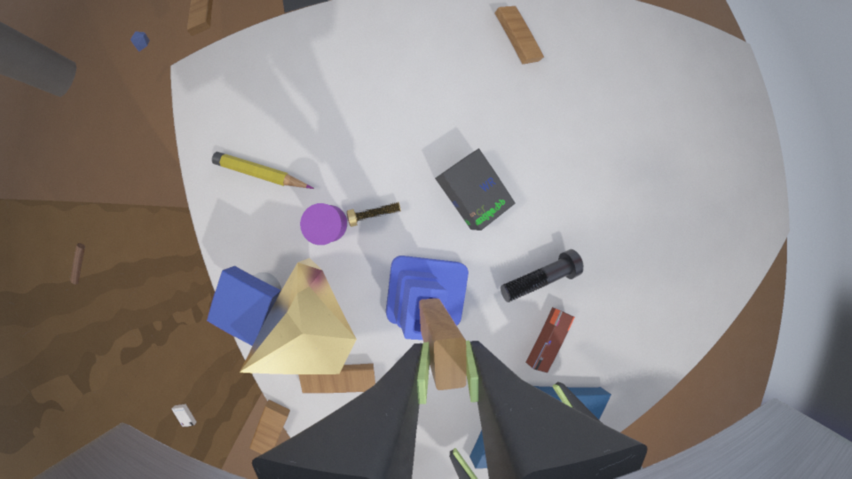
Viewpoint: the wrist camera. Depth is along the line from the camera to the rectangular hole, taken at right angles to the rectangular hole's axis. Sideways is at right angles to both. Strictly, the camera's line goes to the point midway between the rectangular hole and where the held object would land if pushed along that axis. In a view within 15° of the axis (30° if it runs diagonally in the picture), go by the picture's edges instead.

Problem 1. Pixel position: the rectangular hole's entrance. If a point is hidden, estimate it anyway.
(426, 315)
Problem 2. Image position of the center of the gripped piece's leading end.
(430, 317)
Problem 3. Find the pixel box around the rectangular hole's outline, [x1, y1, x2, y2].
[413, 296, 438, 333]
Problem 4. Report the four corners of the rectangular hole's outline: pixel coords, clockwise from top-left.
(418, 296), (438, 298), (433, 333), (413, 331)
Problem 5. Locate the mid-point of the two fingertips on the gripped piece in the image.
(446, 351)
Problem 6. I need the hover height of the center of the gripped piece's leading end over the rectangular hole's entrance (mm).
8.4 mm
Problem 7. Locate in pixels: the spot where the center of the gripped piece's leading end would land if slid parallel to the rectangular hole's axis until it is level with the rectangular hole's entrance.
(427, 313)
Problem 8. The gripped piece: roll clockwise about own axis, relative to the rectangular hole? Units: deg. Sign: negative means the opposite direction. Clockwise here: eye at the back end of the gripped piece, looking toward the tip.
-10.5
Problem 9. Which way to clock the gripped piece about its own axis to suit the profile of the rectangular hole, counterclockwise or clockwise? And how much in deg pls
Clockwise, 10.5°
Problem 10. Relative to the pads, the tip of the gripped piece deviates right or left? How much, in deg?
Left, 9.0°
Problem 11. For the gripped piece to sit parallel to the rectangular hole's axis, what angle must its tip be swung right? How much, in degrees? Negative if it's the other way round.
-3.5
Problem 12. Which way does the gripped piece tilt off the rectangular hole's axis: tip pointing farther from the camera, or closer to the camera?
Farther
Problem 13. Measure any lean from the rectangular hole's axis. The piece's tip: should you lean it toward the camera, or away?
toward
